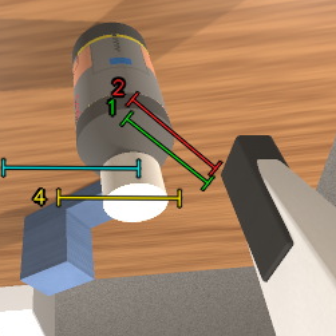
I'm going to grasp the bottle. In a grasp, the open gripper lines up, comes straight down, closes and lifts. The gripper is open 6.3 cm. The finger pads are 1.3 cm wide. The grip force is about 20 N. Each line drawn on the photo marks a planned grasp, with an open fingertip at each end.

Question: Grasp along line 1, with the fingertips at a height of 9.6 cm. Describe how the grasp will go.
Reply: It slips out as the fingers close.
